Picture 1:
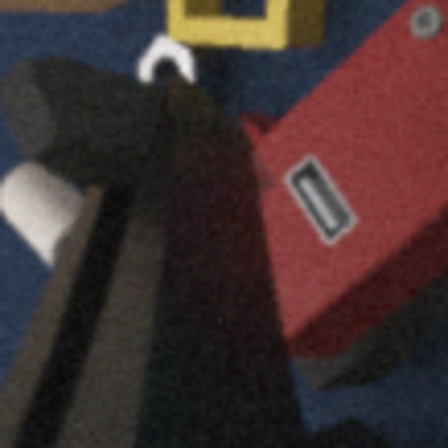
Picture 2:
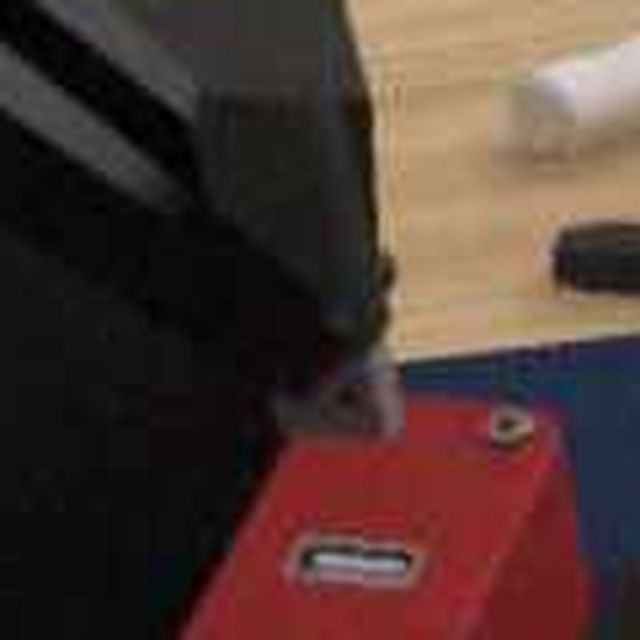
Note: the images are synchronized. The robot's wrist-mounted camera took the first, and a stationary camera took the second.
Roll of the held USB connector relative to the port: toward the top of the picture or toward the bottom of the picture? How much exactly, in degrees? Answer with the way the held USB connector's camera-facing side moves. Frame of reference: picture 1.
4 degrees down

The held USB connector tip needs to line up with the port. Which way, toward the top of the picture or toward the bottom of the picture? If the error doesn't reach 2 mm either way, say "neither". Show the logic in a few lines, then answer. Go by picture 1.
Tip at (245, 157), port at (320, 199)
Gap along the axis ≈ 20.0 mm
Pushed straight in, it lands at (317, 176)
Its miss has a component of 21.7 px toward the top of the picture
Scale that way ≈ 6.5 px/mm
Offset = 21.7 / 6.5 = 3.3 mm
Final answer: down

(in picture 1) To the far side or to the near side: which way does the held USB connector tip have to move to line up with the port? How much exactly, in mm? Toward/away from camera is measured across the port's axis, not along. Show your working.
Picture 1: tip at (245, 157), port at (320, 199)
Picture 2: tip at (343, 426), port at (354, 562)
Let g be the gap along the axis, d the offset away from picture 1's camera, and s the offset downward in picture 1
s ≈ -3.3 mm
In picture 1 it looks 11.2 mm out along the axis: 0.5 g + 0.86 d + 0.02 s = 11.2
In picture 2 it looks 13.4 mm out along the axis: 0.77 g + 0.12 d + 0.63 s = 13.4
Solving: g = 19.9 mm, d = 1.6 mm
Final answer: 1.6 mm to the near side

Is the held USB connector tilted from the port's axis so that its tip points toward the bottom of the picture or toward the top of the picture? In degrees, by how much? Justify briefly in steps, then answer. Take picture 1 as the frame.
Tip at (245, 157)
30 mm back along its center line: (98, 126)
If it were straight, that would be at (98, 117)
The difference has a component of 8.3 px toward the bottom of the picture
At about 8.76 px/mm, that's 8.3 / 8.76 = 0.9 mm
Its rear end leans asin(0.9 / 30) = 2° that way, so its tip points toward the top of the picture
Final answer: 2 degrees up
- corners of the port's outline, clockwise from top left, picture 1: (287, 178), (311, 157), (354, 220), (329, 241)
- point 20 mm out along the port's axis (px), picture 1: (247, 183)
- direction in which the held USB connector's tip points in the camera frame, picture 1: [0.54, 0.26, 0.80]
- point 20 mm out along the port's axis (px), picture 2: (319, 412)
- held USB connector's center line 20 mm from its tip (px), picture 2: (302, 265)
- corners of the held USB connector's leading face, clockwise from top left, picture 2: (298, 406), (406, 419), (389, 447), (279, 433)
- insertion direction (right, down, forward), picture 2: [0.06, 0.72, 0.69]
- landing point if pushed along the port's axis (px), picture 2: (377, 576)

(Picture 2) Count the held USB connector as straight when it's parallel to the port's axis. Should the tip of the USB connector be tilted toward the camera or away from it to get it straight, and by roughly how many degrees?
Away from the camera, 2°

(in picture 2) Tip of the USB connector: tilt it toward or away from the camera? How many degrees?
Away, 2°
